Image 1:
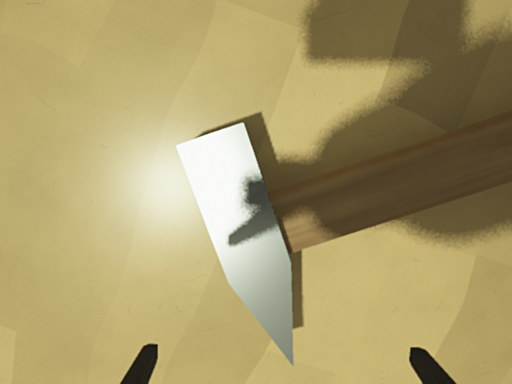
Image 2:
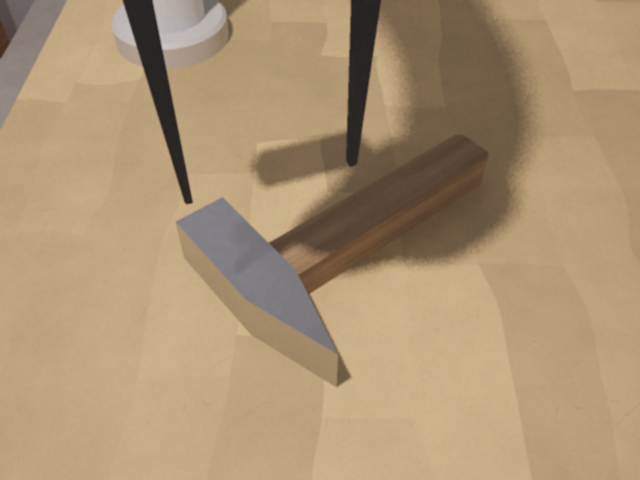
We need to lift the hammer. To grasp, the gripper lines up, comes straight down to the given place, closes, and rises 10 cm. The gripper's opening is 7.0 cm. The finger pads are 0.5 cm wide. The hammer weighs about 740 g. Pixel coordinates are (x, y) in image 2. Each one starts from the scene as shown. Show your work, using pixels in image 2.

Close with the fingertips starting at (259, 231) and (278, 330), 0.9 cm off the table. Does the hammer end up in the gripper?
Way in: a finger hits the hammer at (272, 307).
Answer: No

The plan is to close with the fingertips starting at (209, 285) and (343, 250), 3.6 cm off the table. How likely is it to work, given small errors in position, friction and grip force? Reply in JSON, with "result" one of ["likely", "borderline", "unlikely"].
Way in: clear.
Between the pads: nothing. They close 0.5 cm short of it.
Answer: {"result": "unlikely"}
